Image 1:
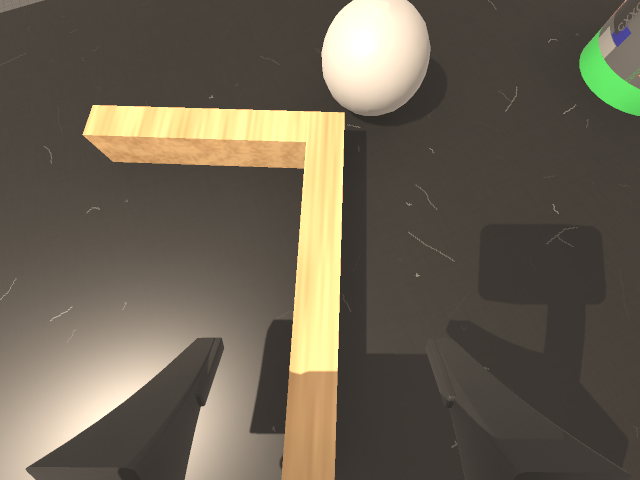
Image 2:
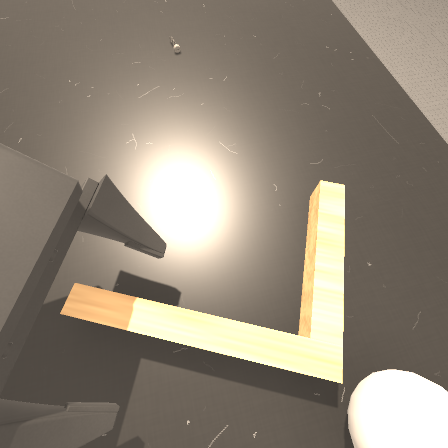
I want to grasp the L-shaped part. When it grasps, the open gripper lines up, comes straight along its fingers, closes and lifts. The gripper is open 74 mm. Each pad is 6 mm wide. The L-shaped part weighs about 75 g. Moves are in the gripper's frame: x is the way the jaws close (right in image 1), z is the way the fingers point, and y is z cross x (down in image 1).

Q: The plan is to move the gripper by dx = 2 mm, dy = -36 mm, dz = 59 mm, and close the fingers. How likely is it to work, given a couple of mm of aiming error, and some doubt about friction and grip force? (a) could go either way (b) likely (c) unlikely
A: a

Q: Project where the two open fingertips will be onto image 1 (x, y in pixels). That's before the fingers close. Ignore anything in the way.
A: (248, 189) and (407, 189)

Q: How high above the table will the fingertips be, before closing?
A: 24 mm
